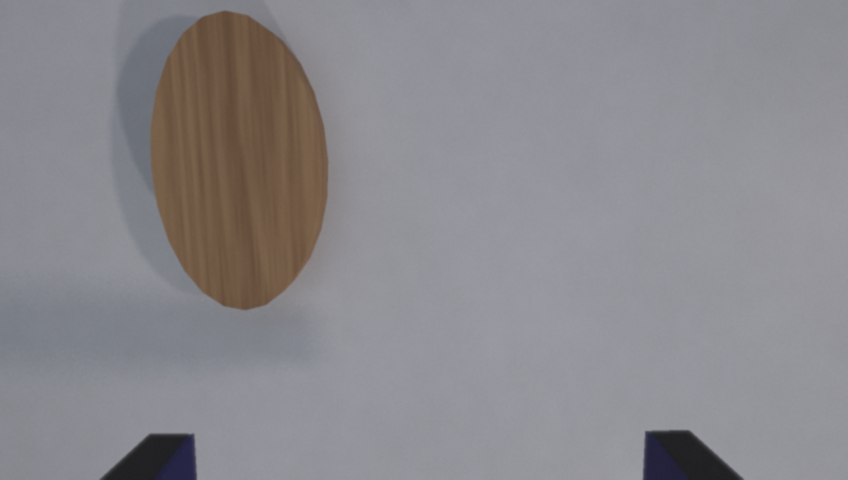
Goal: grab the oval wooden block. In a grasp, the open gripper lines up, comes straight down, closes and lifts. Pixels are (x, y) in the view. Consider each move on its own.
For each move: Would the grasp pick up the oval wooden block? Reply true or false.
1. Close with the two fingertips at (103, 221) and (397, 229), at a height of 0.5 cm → true
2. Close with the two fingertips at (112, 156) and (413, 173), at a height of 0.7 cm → true
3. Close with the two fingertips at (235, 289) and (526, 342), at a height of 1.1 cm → false
